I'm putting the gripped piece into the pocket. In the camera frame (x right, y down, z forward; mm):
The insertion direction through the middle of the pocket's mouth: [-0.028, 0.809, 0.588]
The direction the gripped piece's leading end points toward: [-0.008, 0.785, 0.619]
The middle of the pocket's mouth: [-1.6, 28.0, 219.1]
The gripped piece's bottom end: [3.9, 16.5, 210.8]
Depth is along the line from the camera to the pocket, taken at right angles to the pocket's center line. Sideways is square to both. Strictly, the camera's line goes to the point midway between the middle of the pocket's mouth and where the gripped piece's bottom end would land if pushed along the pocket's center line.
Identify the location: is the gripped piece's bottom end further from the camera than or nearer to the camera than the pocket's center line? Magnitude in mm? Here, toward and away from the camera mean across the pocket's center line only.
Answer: further, 0.3 mm
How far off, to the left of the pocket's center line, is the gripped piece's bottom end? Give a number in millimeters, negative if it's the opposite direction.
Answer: -5.1
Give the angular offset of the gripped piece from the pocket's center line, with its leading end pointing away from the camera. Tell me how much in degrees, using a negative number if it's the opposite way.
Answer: 2.3
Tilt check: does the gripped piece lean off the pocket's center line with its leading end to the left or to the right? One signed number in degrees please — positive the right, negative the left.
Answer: 1.1
